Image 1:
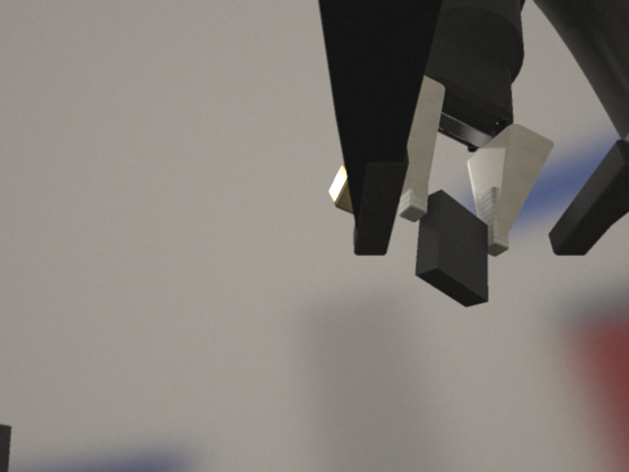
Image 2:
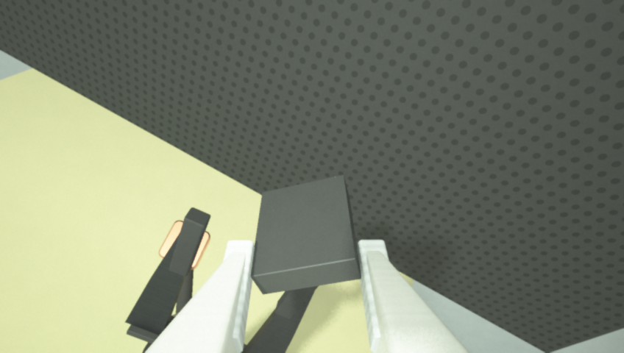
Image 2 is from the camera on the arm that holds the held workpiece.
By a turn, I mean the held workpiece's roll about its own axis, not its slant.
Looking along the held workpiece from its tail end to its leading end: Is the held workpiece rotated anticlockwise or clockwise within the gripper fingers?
Anticlockwise
